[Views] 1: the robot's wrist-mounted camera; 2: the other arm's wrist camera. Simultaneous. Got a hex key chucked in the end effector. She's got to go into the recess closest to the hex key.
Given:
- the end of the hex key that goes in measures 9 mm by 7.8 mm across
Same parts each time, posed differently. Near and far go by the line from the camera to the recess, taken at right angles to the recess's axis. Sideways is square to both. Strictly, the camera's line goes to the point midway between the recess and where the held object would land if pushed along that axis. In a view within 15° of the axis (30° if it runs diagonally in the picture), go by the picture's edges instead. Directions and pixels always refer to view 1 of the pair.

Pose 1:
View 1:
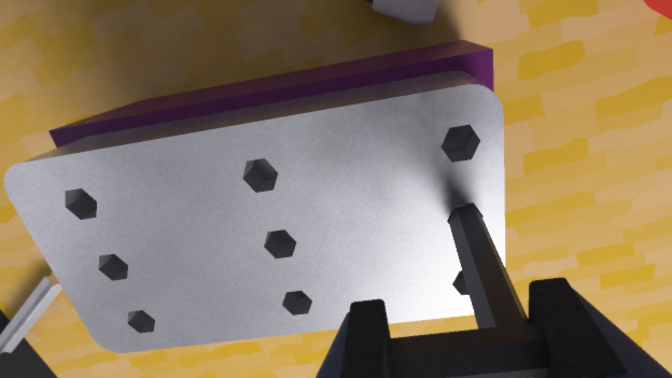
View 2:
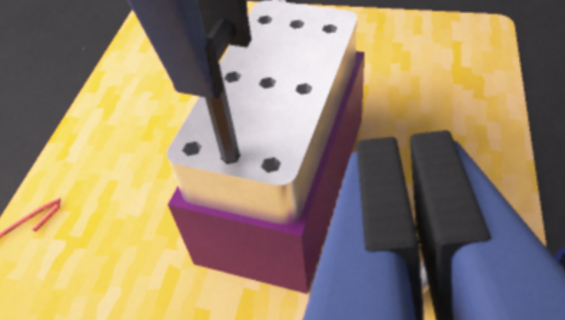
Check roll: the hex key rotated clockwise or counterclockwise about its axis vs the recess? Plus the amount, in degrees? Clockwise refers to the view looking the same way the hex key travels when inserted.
0°

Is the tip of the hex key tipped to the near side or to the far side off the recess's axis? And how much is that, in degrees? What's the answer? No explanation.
0°
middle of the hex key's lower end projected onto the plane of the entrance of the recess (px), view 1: (465, 218)
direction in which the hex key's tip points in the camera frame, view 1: [0.05, -0.53, 0.85]

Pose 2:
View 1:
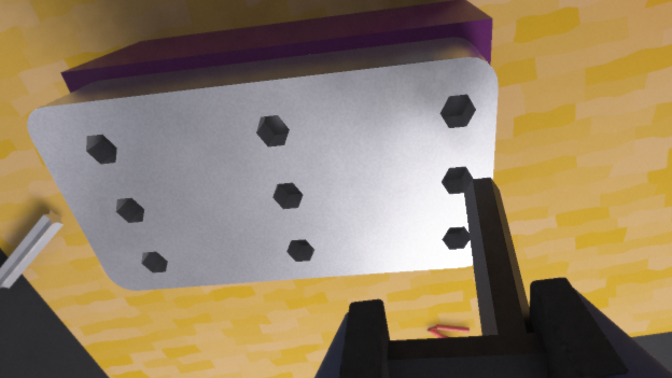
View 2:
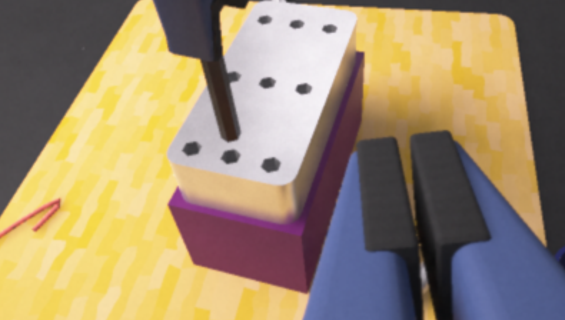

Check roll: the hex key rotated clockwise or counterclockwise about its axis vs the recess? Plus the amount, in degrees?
3° counterclockwise

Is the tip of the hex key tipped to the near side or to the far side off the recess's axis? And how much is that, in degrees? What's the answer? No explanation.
2° to the near side
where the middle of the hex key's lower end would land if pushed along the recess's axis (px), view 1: (470, 162)
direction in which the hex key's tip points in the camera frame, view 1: [0.10, -0.66, 0.74]
